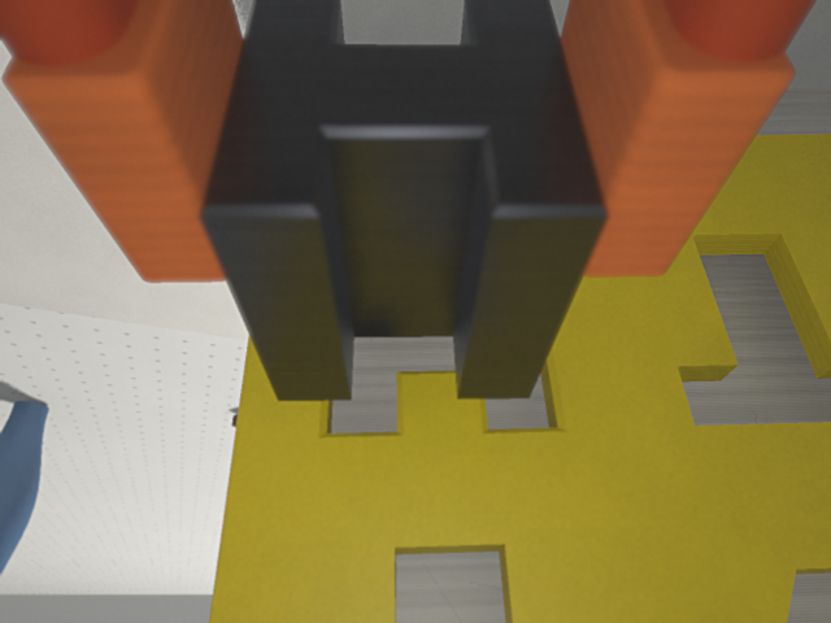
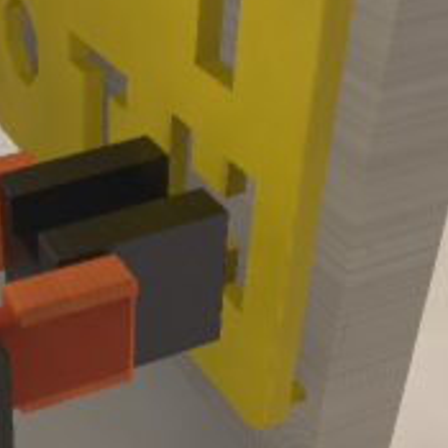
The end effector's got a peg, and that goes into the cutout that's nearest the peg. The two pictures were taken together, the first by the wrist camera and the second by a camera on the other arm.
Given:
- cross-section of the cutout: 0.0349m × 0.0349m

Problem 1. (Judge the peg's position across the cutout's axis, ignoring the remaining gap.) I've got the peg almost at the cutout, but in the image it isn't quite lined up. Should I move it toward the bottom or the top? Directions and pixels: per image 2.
top
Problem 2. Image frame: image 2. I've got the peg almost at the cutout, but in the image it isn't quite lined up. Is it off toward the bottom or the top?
bottom
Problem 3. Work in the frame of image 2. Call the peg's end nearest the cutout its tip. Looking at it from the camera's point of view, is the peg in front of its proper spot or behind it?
front
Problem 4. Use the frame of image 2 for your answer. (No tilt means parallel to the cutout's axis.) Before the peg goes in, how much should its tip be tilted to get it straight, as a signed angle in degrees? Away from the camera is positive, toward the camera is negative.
+1.9°
